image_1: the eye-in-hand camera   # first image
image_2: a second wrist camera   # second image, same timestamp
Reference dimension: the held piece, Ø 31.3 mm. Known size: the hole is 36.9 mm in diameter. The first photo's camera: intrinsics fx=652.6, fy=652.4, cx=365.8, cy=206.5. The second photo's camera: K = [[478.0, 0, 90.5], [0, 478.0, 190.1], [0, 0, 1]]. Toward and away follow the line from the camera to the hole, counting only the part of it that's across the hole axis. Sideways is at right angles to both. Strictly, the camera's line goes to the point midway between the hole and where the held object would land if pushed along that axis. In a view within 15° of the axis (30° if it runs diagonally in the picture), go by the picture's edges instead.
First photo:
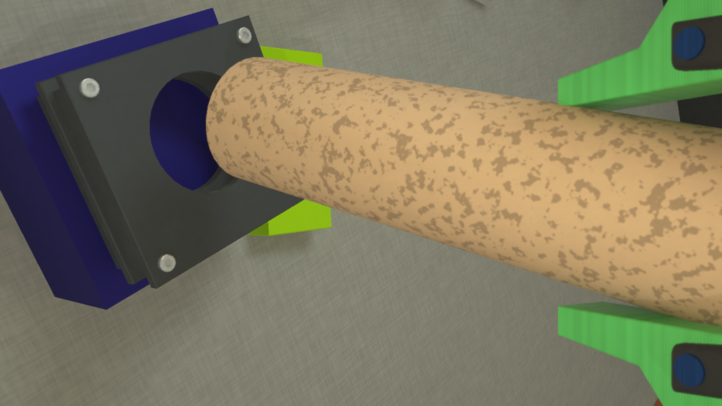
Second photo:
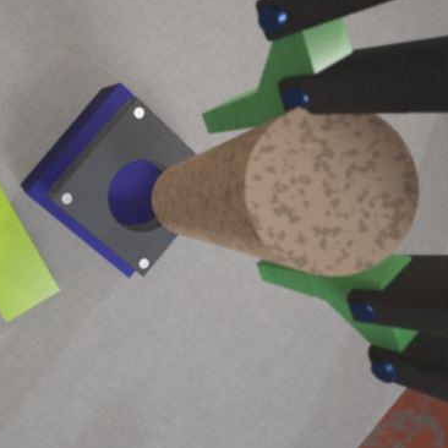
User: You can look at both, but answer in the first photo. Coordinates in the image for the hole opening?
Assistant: (206, 132)
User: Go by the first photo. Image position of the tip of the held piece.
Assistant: (255, 119)
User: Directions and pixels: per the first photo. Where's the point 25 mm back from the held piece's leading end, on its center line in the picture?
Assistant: (328, 136)
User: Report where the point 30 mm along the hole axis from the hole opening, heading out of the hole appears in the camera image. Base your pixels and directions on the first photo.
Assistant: (266, 123)
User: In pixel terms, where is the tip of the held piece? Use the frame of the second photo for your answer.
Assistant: (188, 199)
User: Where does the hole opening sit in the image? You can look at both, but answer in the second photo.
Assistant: (143, 196)
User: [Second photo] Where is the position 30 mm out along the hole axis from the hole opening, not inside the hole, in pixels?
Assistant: (166, 205)
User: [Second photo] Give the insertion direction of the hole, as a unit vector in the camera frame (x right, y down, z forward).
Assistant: [-0.23, -0.13, 0.97]
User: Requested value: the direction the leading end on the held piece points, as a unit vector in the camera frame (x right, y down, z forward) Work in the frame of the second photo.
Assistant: [-0.01, 0.03, 1.00]
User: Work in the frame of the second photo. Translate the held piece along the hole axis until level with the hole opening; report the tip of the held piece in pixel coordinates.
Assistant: (157, 188)
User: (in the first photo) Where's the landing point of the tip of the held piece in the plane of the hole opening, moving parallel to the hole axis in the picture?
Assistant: (181, 130)
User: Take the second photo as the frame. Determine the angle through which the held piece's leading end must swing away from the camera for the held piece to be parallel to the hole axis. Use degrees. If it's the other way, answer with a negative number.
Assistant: -15
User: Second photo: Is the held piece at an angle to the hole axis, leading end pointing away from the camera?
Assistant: Yes
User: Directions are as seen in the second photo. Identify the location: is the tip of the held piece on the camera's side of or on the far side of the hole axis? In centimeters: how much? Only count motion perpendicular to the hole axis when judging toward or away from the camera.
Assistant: 0.56 cm to the far side
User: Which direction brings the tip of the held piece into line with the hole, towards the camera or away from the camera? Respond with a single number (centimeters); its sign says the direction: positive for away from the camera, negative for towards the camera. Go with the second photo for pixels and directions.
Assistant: -0.56
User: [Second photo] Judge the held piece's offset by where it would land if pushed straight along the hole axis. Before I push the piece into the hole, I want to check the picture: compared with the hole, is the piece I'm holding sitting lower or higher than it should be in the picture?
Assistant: higher
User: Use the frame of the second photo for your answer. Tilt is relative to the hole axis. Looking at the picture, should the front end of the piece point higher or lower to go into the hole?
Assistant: higher
